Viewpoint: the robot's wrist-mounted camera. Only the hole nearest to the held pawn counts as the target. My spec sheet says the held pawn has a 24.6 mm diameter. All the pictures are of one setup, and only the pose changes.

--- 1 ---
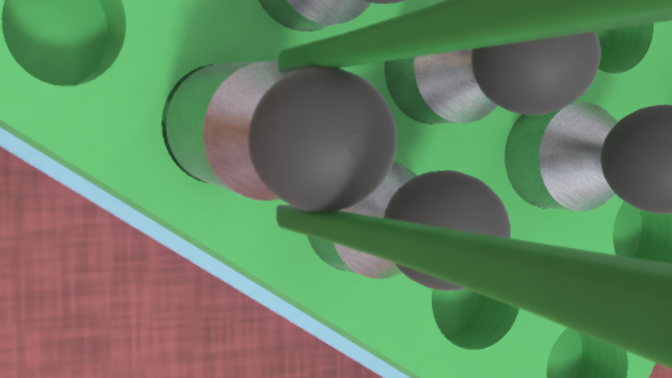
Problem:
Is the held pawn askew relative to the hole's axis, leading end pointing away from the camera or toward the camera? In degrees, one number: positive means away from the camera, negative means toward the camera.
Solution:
4

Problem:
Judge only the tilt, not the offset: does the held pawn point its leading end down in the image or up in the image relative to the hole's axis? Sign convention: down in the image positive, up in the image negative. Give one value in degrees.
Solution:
-4

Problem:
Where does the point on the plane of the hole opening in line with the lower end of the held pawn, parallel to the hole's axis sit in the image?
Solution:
(218, 124)

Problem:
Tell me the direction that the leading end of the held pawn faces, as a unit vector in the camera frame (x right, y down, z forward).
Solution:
[-0.23, -0.08, 0.97]

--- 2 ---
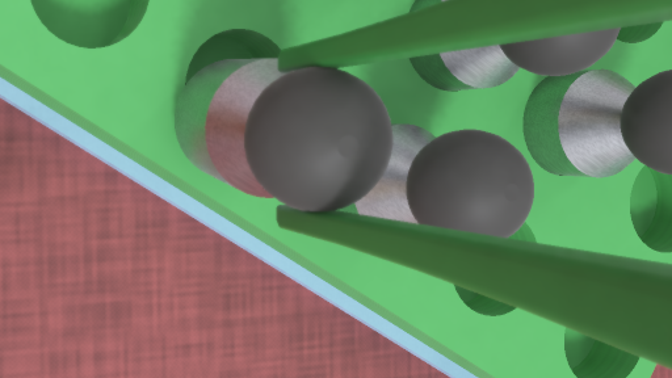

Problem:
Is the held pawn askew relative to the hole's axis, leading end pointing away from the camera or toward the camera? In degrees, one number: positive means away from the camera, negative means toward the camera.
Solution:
7

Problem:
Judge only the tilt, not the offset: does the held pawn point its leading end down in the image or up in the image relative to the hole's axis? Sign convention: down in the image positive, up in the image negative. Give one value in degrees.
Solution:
-4

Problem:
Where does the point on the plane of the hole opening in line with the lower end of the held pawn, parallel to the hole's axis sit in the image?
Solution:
(226, 119)

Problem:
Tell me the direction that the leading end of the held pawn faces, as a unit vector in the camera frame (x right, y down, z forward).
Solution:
[-0.17, -0.10, 0.98]

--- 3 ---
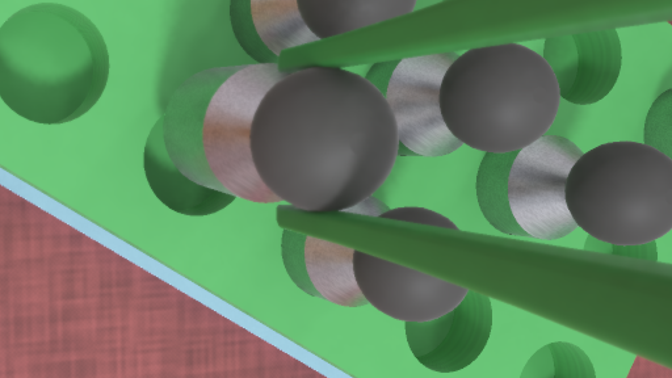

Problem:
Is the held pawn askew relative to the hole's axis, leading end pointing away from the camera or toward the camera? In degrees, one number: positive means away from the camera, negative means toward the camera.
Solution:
2

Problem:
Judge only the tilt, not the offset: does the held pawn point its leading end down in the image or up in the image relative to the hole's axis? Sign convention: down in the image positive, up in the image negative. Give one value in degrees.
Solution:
-3

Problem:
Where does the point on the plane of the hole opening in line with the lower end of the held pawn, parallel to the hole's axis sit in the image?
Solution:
(200, 128)

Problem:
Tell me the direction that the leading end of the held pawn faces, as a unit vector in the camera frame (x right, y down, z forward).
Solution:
[-0.25, -0.06, 0.97]

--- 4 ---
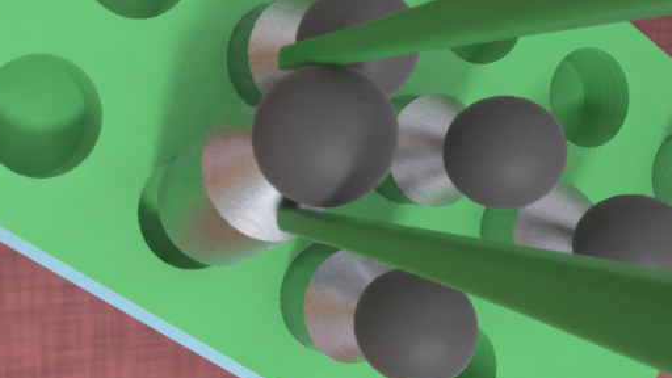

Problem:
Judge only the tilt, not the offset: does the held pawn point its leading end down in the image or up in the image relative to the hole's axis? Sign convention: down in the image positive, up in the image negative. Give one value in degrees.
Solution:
19

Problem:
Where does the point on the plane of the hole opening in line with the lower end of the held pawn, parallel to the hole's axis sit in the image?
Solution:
(200, 203)

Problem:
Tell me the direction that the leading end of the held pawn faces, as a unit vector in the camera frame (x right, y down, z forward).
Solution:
[-0.29, 0.31, 0.91]

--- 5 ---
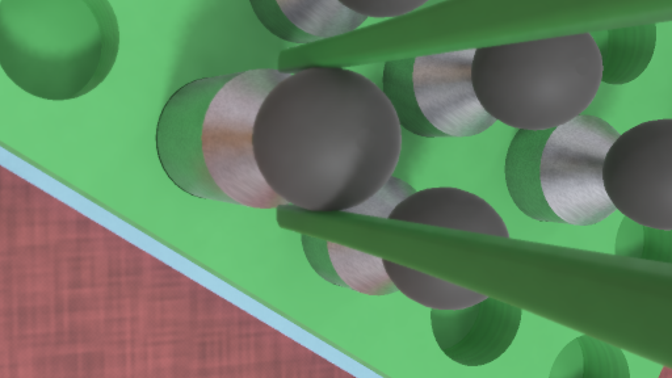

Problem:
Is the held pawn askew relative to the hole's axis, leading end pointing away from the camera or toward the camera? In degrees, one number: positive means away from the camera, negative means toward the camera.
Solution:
0

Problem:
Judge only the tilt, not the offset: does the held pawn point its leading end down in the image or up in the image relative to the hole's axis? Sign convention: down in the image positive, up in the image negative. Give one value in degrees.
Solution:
0

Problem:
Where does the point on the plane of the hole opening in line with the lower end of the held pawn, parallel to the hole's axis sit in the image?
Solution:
(213, 138)

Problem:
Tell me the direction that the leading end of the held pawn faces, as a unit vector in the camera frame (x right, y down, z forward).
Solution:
[-0.29, -0.02, 0.96]
